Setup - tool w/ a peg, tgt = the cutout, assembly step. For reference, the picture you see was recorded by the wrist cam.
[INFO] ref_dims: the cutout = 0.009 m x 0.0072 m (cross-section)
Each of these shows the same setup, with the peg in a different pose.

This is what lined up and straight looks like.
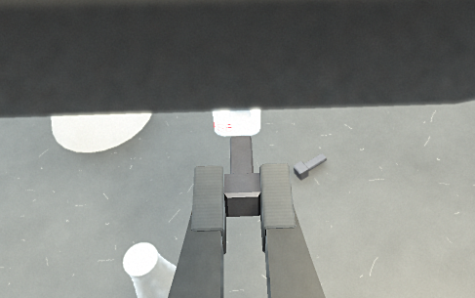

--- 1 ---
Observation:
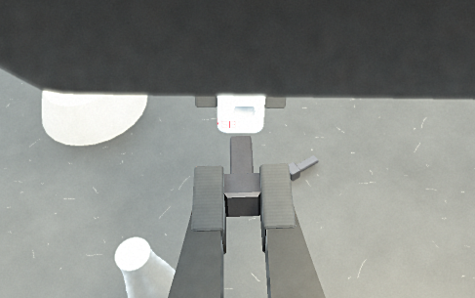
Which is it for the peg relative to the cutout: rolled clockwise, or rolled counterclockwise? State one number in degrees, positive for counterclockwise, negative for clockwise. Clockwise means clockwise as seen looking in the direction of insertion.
+3
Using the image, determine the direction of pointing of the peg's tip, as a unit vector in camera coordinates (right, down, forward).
[-0.04, -0.65, 0.76]

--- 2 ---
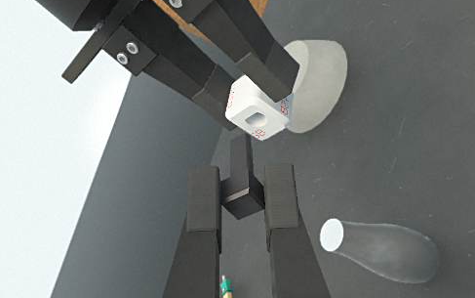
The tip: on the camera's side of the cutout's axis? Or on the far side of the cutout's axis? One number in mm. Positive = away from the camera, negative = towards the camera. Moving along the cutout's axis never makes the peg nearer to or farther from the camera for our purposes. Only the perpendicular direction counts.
0
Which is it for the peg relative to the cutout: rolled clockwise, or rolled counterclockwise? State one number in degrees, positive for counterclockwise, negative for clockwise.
-17
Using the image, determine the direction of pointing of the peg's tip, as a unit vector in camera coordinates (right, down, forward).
[-0.04, -0.65, 0.76]

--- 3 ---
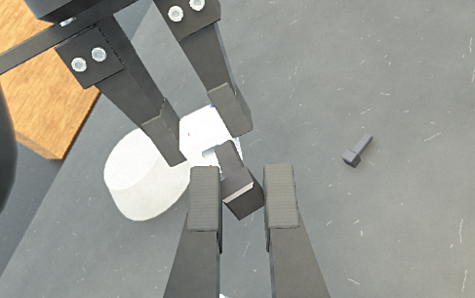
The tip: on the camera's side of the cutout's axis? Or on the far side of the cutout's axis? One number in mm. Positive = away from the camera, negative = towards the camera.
-4
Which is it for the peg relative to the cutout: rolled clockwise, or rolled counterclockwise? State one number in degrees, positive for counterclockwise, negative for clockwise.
+3
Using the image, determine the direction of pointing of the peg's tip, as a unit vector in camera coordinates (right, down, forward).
[-0.27, -0.54, 0.80]

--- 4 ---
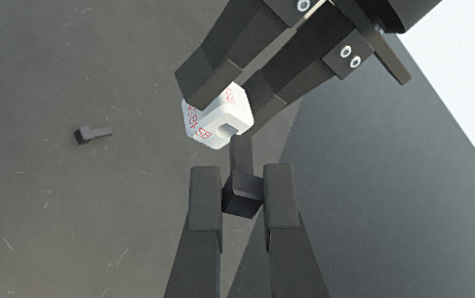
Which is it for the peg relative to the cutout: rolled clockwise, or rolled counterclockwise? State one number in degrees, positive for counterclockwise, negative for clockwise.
+27
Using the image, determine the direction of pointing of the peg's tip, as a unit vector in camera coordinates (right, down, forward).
[-0.04, -0.65, 0.76]

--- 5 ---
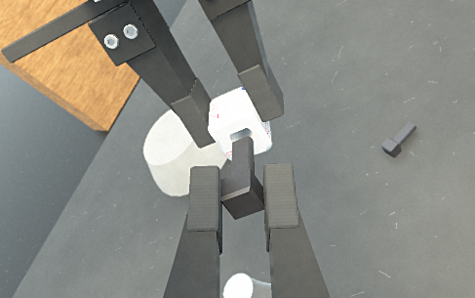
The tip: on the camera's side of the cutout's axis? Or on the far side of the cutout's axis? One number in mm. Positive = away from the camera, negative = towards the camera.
+1
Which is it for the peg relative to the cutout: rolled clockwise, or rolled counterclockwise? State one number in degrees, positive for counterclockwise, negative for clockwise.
+1
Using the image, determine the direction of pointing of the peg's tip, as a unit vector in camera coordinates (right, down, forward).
[-0.01, -0.61, 0.79]
